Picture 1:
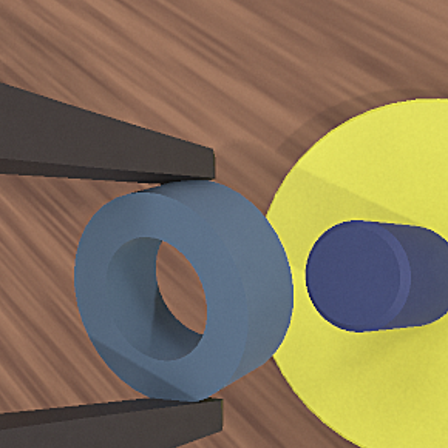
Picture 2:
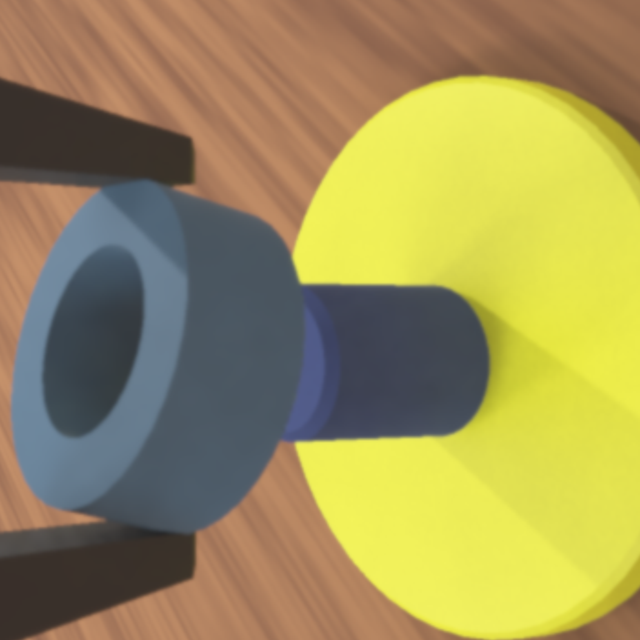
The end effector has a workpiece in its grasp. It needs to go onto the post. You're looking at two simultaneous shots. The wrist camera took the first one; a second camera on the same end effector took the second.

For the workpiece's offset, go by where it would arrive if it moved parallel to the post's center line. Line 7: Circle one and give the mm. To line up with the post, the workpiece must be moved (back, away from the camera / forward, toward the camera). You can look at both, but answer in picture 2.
Back, away from the camera, 17 mm
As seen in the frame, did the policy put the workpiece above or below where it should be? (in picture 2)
Below
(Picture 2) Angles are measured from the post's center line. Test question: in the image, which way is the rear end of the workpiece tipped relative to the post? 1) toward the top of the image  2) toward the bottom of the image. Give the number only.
1
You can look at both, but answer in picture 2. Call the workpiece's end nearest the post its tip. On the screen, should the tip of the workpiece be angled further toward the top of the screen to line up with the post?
Yes
